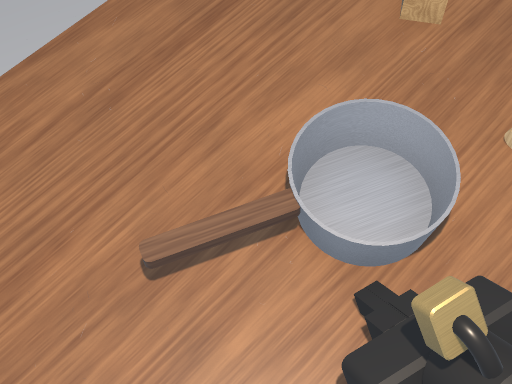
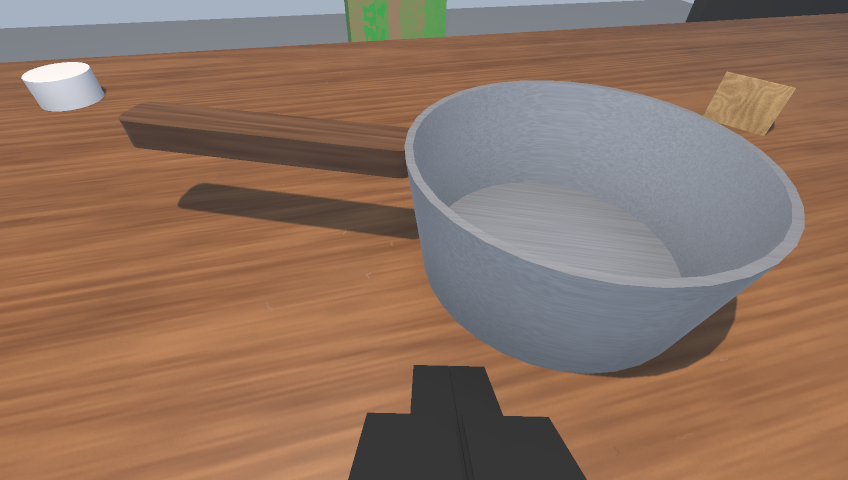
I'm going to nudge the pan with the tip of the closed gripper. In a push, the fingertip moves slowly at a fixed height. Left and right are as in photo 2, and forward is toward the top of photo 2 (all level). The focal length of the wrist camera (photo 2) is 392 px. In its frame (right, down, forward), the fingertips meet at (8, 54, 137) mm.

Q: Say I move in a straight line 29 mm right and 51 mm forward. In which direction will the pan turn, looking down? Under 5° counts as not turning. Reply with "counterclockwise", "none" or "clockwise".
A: none
